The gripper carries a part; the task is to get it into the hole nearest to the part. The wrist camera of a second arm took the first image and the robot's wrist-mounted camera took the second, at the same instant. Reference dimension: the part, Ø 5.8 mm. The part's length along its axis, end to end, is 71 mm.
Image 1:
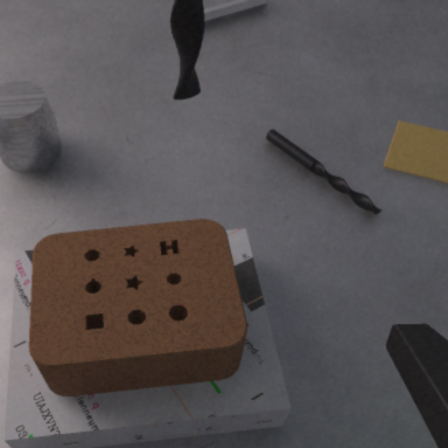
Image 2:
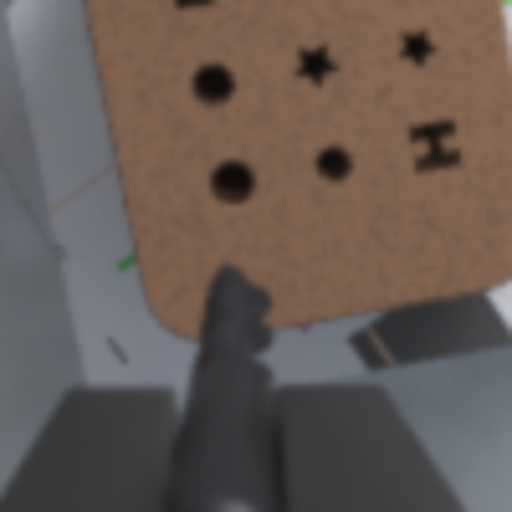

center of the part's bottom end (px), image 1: (186, 94)
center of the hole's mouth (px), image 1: (178, 312)
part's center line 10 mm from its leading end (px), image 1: (187, 38)
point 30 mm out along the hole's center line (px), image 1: (177, 247)
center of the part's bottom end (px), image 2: (239, 292)
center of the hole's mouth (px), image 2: (232, 183)
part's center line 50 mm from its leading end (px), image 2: (227, 442)
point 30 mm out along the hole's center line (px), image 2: (231, 211)
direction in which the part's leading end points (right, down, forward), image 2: [0.04, -0.28, 0.96]
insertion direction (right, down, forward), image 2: [0.02, -0.28, 0.96]
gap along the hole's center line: 71.5 mm
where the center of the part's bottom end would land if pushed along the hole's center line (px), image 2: (239, 199)
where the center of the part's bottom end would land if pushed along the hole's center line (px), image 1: (185, 310)
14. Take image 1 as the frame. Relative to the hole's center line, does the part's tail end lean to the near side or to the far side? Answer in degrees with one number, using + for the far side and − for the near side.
-1
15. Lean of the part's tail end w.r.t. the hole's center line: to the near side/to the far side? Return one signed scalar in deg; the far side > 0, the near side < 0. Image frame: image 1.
-1
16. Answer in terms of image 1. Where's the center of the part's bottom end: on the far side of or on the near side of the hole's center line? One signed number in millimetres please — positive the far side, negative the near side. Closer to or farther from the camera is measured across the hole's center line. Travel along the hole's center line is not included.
0.8
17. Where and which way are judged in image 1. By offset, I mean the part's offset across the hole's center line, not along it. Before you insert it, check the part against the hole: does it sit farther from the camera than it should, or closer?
Farther
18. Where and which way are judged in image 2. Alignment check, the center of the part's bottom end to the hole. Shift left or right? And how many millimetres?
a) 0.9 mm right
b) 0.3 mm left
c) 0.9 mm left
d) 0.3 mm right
c
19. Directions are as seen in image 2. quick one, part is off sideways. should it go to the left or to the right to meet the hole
to the left
